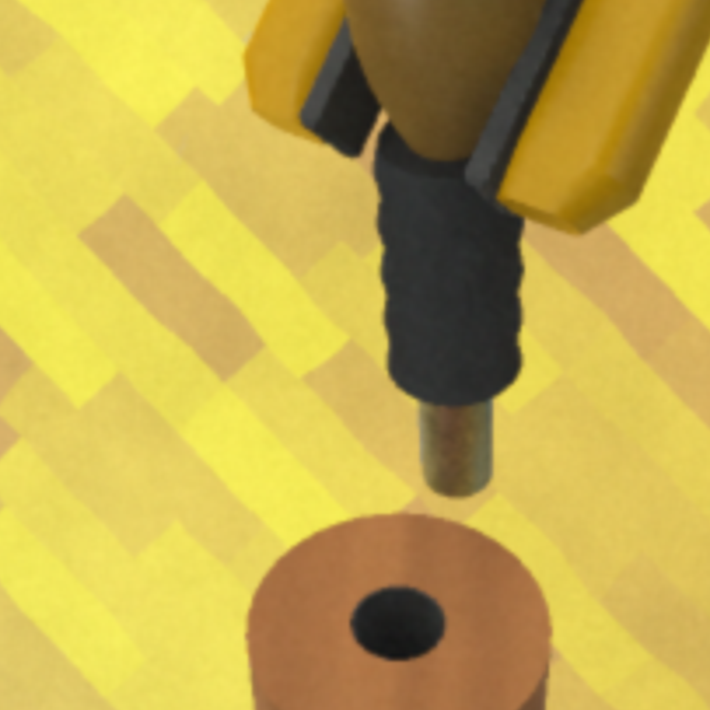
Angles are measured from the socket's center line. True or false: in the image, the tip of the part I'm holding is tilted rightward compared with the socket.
True

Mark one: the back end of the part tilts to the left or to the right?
left

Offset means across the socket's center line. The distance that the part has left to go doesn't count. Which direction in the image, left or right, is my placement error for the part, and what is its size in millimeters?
Right, 3 mm

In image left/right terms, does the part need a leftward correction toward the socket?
Yes

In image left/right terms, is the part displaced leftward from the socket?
No

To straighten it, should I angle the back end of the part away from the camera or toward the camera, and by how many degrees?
Away from the camera, 3 degrees

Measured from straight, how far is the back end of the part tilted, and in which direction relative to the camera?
3°, toward the camera

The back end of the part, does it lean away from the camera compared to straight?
No

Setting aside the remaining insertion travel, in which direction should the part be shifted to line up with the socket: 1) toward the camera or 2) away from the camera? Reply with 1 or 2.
1
